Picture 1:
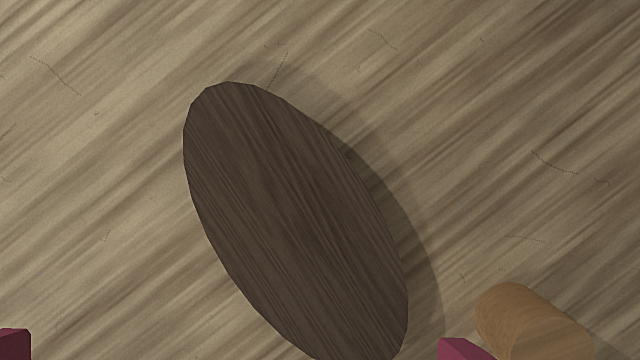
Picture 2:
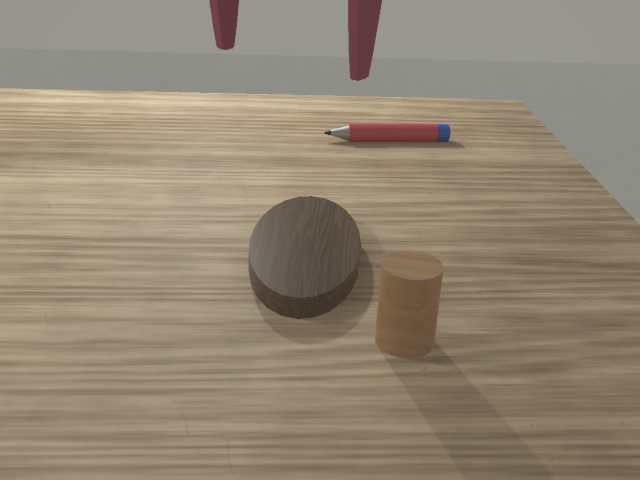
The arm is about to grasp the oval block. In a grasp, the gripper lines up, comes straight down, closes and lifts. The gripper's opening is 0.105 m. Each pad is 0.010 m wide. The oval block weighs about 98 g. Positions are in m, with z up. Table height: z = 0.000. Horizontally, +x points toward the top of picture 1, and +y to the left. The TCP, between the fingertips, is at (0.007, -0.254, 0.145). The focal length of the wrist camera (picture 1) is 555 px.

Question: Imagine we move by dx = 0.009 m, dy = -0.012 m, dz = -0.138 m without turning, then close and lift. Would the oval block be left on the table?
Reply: No.

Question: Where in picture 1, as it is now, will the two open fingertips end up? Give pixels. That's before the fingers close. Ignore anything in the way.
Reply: (190, 222) and (398, 227)
